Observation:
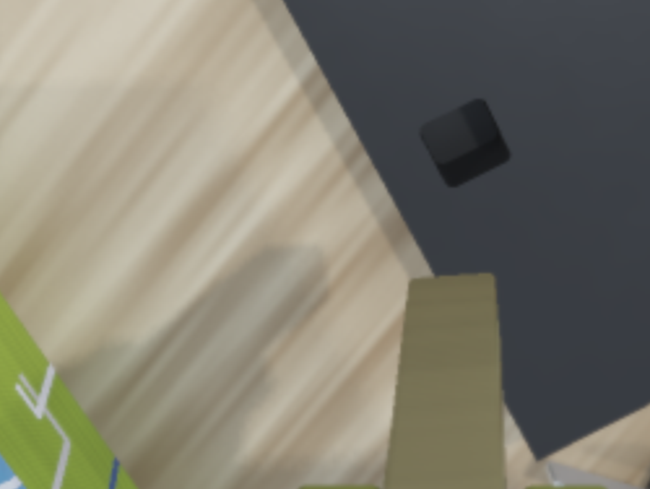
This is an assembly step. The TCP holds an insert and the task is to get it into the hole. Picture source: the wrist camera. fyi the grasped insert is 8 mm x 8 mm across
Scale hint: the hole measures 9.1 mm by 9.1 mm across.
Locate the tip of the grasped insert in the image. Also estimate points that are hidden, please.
(455, 312)

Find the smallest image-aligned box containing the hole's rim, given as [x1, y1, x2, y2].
[416, 95, 513, 190]

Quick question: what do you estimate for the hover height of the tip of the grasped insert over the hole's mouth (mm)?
44

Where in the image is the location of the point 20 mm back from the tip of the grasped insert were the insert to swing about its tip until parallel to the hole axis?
(490, 413)

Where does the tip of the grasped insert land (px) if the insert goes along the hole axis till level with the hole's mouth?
(404, 168)

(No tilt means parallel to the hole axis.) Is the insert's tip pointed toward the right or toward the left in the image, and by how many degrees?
Toward the right, 8°

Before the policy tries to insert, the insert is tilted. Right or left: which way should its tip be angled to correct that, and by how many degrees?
Left, 8 degrees

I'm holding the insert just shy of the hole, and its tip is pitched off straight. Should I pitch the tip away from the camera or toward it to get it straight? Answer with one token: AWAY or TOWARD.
TOWARD

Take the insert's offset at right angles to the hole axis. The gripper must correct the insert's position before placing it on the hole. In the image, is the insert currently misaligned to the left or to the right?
To the left

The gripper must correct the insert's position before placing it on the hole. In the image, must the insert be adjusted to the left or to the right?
To the right

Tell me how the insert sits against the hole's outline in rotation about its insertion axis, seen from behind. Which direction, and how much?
Clockwise, 21 degrees

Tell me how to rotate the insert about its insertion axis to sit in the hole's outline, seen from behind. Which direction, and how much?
Counterclockwise, 21 degrees
